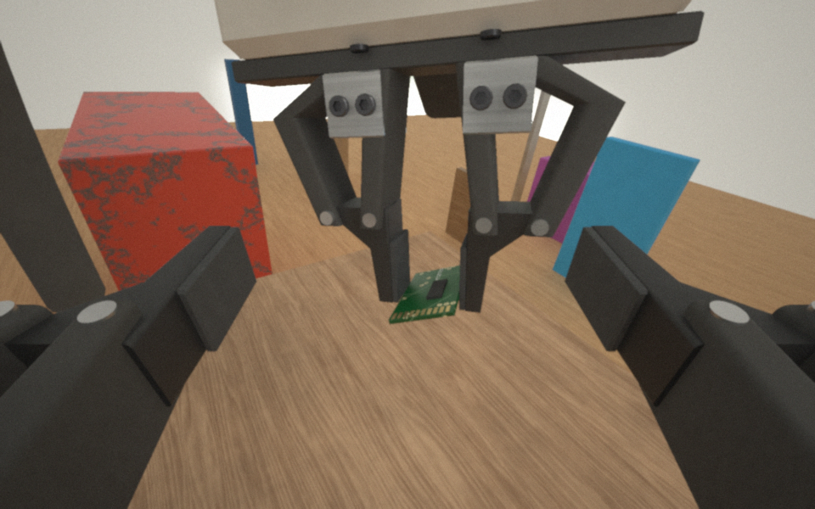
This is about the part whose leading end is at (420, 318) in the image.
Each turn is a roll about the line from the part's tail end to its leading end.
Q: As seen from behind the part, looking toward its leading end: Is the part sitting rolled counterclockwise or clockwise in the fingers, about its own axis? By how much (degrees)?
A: Clockwise, 16°
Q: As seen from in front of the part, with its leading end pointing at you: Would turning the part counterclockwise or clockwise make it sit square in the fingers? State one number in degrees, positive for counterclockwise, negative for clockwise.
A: -16
